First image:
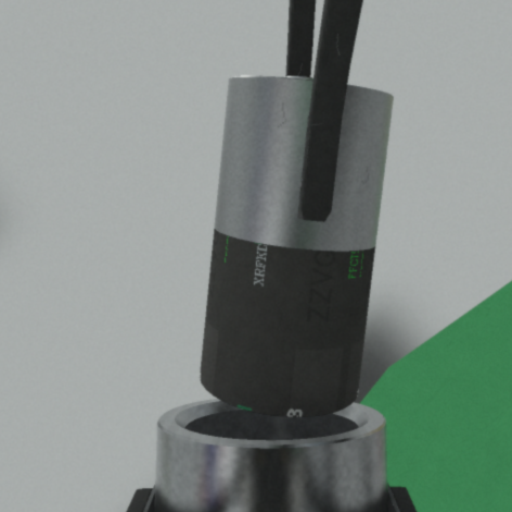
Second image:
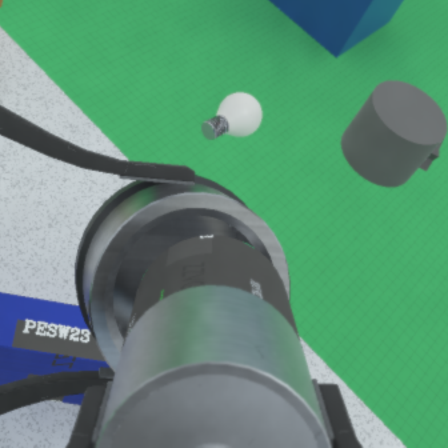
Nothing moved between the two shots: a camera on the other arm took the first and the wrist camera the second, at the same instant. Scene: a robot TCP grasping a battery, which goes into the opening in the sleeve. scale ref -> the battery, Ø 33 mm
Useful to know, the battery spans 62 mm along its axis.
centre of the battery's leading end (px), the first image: [278, 382]
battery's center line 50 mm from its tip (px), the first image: [305, 142]
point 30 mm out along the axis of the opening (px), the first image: [272, 265]
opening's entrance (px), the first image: [272, 415]
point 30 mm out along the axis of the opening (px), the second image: [227, 341]
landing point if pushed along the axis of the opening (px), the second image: [205, 303]
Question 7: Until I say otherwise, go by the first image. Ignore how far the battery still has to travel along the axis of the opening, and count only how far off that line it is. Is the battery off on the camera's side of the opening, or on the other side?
the other side
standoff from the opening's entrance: 6 mm
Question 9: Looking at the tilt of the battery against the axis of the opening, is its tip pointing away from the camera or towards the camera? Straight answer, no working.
away
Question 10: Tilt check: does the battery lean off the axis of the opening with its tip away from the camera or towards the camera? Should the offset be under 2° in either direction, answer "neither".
away
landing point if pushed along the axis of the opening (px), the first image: [278, 412]
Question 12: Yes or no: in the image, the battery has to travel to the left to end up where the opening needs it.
Yes
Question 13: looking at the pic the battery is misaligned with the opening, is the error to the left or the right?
to the right
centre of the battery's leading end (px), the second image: [211, 311]
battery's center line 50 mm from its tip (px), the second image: [213, 439]
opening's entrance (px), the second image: [193, 296]
